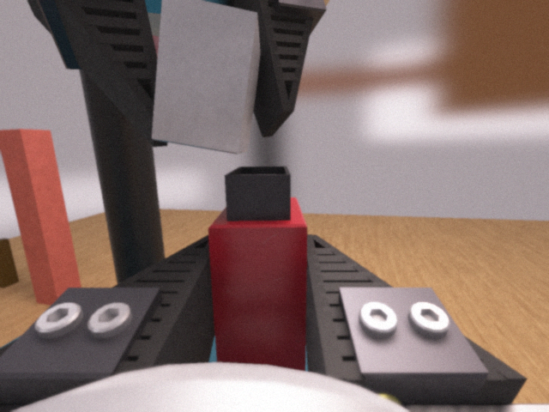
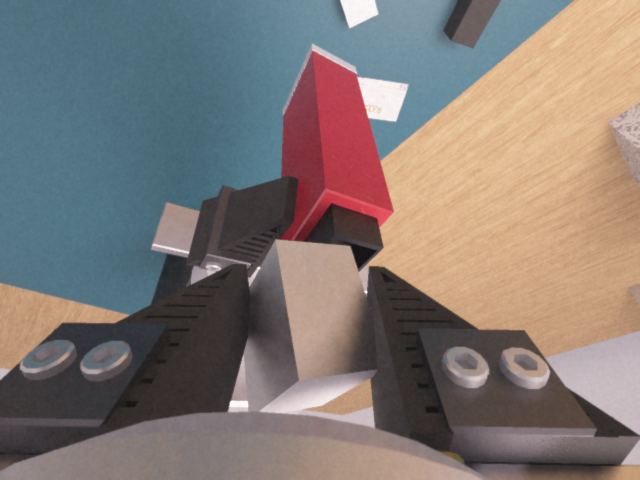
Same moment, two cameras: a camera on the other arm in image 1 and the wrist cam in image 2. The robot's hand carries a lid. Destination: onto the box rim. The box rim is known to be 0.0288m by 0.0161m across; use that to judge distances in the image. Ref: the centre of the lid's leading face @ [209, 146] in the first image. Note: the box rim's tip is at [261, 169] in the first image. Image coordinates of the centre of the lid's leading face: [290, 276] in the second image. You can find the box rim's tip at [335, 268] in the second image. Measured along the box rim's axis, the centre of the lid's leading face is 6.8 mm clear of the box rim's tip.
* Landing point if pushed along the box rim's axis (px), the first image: [210, 170]
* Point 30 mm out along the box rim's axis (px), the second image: [345, 369]
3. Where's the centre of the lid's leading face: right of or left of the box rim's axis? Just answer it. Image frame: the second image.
Left
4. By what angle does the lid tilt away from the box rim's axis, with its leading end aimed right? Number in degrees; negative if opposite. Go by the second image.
-9
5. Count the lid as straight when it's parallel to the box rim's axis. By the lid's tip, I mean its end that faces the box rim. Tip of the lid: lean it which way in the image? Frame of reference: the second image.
Right
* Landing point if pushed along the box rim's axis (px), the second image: [290, 256]
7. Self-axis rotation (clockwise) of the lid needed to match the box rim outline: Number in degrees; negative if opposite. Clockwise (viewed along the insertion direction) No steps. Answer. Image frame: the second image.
2
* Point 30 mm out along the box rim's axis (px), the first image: [258, 58]
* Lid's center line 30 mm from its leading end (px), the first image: [222, 33]
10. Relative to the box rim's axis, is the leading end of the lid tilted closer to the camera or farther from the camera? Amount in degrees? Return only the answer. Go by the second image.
Closer, 5 degrees
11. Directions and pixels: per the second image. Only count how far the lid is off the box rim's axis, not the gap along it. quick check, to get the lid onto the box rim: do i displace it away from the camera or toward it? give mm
away from the camera, 7.3 mm
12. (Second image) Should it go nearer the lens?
No
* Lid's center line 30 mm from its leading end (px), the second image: [312, 394]
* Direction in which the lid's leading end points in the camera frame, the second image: [-0.23, -0.81, 0.55]
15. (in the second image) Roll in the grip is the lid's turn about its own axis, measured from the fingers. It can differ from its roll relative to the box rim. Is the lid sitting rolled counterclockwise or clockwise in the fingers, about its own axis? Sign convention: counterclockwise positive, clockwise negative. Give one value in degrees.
-27
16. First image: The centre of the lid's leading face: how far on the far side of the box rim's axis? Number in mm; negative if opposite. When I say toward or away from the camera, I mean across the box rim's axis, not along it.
2.7
